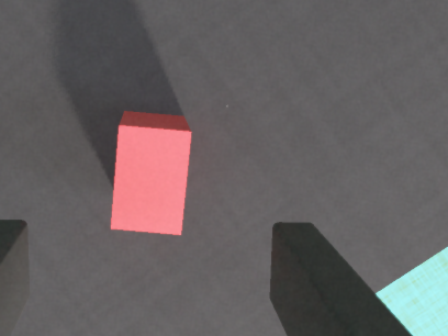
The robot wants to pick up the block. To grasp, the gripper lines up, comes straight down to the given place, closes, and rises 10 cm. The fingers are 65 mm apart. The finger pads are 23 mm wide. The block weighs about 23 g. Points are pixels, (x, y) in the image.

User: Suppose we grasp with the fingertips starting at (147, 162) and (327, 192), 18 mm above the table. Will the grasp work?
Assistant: No
